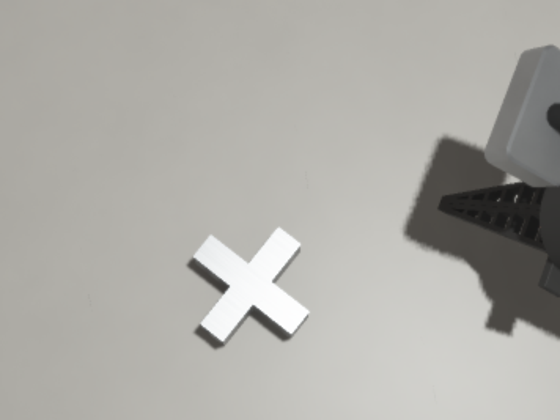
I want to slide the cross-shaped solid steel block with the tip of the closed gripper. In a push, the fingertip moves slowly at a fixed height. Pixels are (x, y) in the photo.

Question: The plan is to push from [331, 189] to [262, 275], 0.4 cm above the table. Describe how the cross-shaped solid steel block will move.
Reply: It slides along with almost no turn.
